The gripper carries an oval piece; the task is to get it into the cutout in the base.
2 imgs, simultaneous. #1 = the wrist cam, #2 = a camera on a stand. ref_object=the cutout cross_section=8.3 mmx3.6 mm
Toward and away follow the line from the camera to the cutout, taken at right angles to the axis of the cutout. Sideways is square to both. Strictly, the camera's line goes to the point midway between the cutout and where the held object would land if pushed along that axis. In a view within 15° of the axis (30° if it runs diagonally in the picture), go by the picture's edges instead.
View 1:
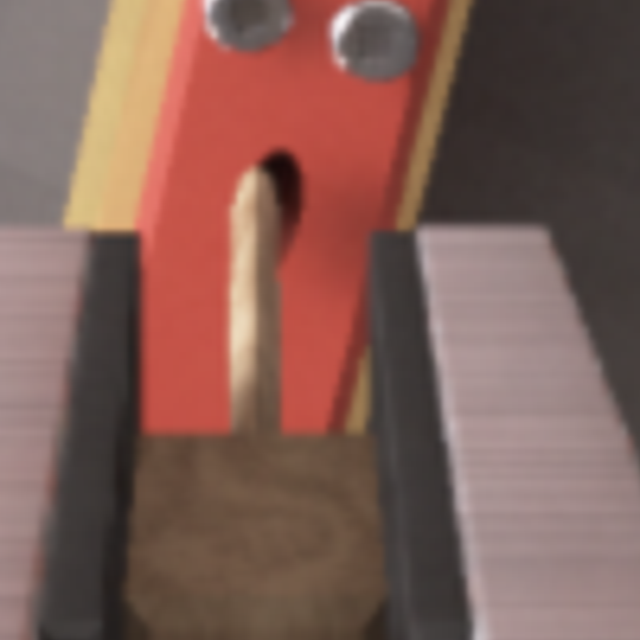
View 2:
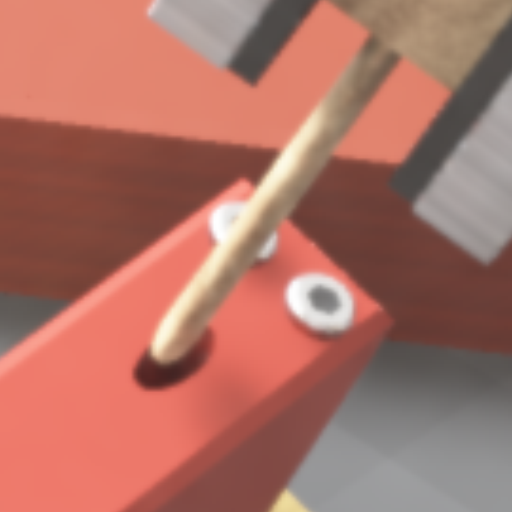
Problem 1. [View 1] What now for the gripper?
Tilt the oval piece's tail end 3 degrees to the left, pivoting on its leading end. Twist it 12 degrees clockwise, as seen from its tail end. Shift the oval piece 0.7 mm to the right. Then slide it straight in.
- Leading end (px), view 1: [255, 228]
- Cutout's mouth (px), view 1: [269, 216]
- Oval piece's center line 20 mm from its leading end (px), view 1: [255, 366]
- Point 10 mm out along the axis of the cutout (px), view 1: [260, 276]
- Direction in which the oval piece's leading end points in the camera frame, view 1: [0.00, -0.26, 0.97]
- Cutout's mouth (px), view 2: [175, 357]
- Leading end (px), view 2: [180, 330]
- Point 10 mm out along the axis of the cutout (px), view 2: [227, 271]
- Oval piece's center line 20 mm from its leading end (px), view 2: [297, 167]
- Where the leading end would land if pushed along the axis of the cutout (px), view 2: [167, 350]
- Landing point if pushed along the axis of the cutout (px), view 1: [258, 214]
